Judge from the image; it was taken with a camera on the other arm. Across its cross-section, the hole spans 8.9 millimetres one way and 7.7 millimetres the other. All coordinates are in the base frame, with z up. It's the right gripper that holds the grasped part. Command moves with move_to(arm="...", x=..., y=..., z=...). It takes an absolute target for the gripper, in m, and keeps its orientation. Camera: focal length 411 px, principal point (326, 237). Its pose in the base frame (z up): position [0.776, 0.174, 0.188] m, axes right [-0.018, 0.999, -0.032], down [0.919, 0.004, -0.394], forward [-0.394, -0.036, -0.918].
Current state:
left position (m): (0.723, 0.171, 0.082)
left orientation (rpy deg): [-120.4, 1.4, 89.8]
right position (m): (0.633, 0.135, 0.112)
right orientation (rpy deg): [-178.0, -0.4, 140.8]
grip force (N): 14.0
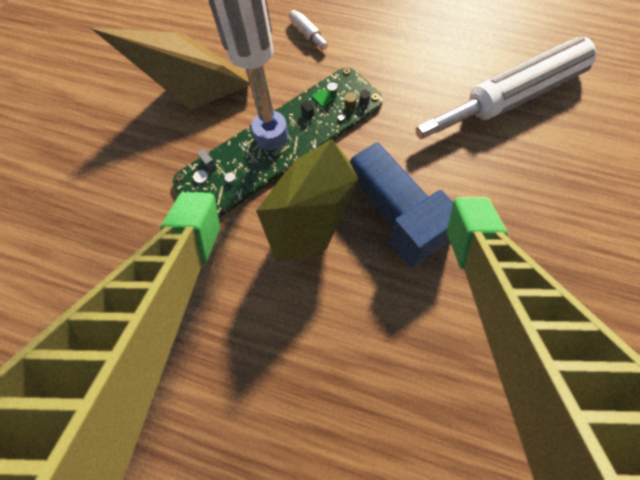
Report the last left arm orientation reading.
[-120.4, 1.4, 89.8]
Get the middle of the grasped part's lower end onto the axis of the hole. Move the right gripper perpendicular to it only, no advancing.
move_to(arm="right", x=0.632, y=0.135, z=0.112)
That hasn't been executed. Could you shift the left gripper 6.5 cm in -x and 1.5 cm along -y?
move_to(arm="left", x=0.658, y=0.156, z=0.082)
